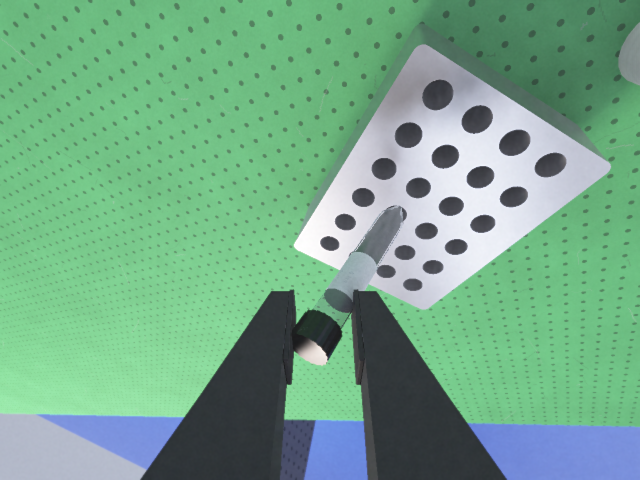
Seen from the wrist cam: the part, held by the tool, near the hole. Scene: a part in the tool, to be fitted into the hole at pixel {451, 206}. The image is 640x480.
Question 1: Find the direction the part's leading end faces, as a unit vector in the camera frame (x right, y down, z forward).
[0.48, -0.60, 0.64]

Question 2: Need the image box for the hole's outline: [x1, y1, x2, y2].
[438, 196, 464, 216]

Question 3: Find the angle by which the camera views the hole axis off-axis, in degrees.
36.3

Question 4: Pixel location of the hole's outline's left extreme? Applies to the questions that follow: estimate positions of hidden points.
(438, 207)

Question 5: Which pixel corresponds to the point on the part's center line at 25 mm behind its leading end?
(373, 246)

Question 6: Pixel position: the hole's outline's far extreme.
(451, 215)

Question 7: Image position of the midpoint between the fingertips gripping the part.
(323, 303)

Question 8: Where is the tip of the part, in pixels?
(398, 208)

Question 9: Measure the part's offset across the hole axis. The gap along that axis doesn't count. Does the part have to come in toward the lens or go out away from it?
out

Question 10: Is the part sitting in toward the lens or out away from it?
in

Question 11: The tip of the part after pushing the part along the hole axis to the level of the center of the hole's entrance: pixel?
(400, 183)

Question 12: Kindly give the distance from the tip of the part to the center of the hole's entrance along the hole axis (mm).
17.9
